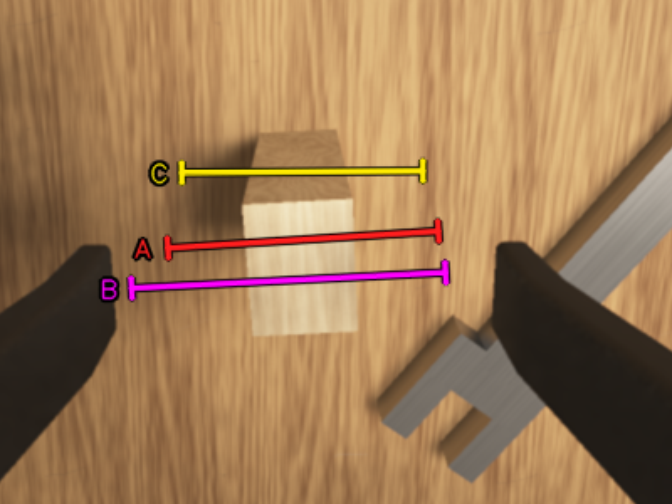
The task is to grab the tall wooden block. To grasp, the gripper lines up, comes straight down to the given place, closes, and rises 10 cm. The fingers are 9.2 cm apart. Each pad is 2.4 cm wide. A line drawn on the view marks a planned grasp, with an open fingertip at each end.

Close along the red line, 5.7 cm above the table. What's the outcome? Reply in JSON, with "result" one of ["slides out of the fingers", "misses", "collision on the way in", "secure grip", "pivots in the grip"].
{"result": "secure grip"}
